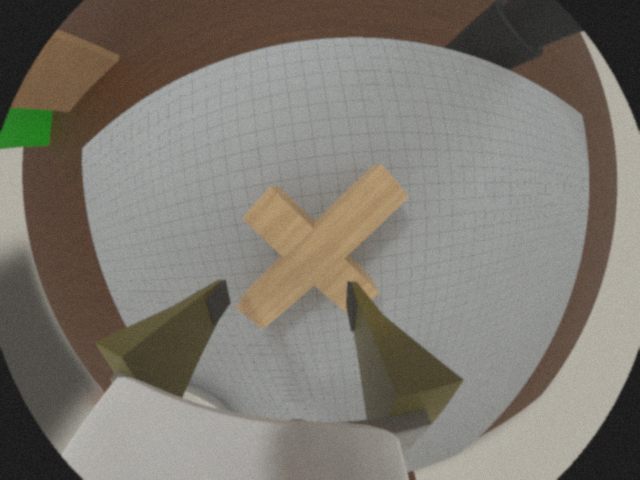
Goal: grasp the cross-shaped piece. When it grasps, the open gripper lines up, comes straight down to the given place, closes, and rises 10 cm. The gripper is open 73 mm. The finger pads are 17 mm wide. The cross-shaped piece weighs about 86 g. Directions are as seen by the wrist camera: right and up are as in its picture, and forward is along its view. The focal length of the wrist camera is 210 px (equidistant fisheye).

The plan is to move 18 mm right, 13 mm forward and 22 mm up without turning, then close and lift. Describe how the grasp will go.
It's held firmly, and lifts cleanly.
